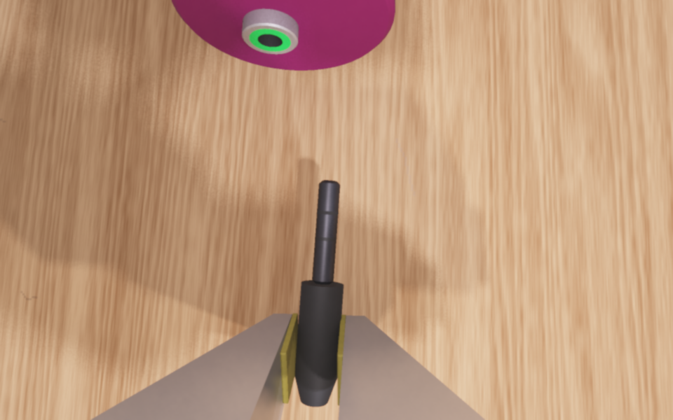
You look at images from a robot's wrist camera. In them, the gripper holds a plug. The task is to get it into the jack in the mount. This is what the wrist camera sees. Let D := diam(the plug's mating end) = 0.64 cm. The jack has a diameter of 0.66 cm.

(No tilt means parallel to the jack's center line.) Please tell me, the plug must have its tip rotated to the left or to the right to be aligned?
To the left.
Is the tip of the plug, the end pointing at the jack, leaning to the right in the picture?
Yes
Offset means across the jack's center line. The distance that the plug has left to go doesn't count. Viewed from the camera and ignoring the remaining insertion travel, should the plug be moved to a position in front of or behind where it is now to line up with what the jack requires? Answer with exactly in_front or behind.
in_front
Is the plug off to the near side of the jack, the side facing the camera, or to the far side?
far
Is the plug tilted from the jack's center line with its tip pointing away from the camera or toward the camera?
toward
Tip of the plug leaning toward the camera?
Yes
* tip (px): (329, 181)
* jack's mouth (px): (270, 40)
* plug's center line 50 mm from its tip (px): (317, 352)
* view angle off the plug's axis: 84 degrees
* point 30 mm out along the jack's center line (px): (263, 151)
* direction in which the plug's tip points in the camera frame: [0.07, -1.00, 0.04]
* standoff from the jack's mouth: 34.4 mm
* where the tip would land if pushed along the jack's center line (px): (334, 69)
